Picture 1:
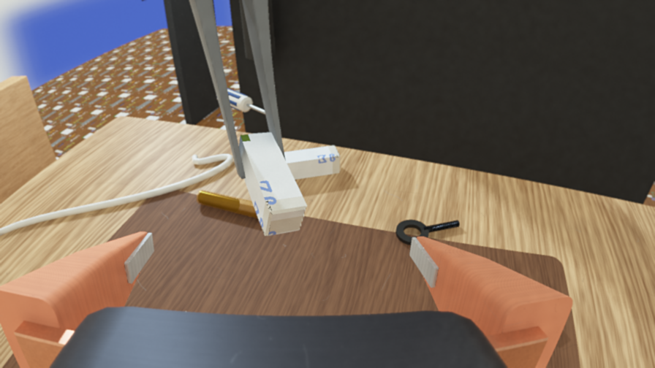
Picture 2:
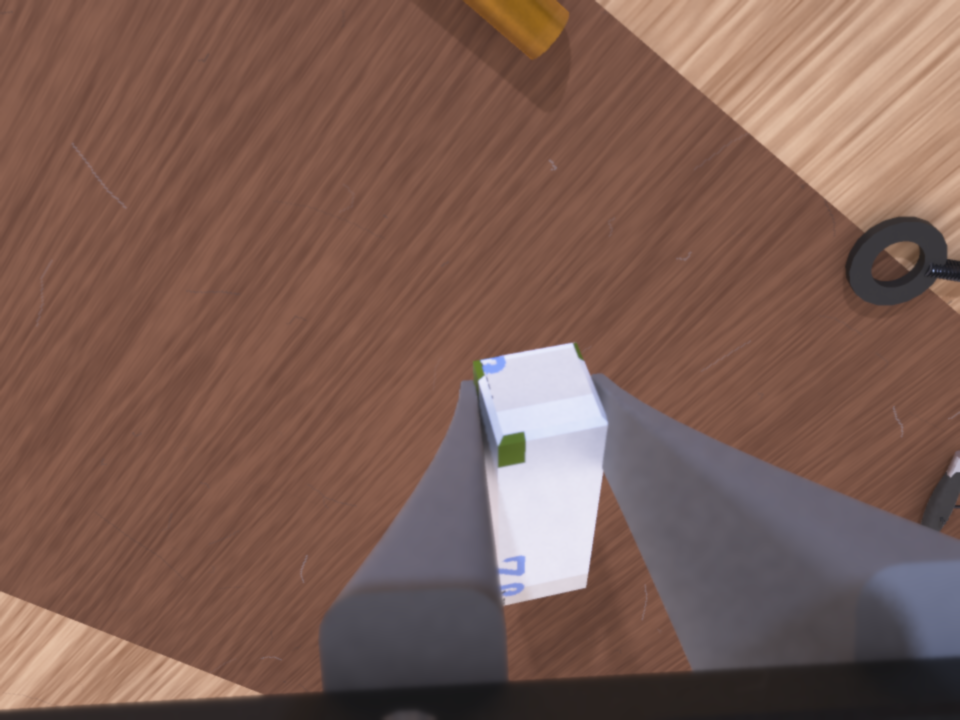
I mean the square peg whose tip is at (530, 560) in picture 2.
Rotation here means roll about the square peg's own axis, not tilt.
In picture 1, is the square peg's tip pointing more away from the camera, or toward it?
Toward
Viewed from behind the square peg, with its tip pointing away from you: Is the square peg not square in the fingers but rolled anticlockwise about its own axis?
Yes
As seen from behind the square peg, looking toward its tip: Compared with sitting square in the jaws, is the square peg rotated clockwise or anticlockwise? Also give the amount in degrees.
Anticlockwise, 10.0°
